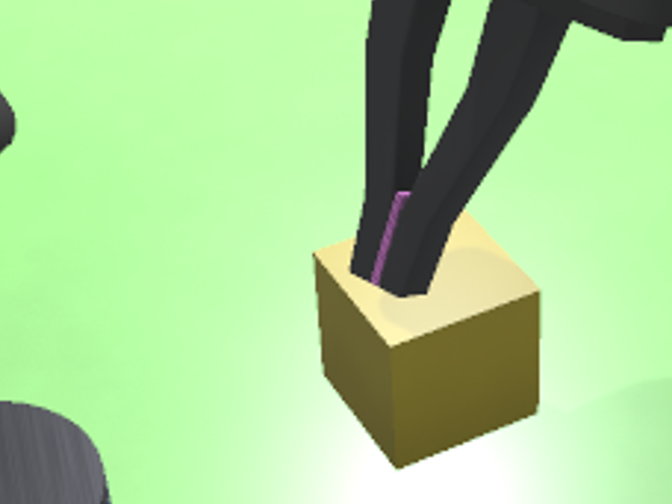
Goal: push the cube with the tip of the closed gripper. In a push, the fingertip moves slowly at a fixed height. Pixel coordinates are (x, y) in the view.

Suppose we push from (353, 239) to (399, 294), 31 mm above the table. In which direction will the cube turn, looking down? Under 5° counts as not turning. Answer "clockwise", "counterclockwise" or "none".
none
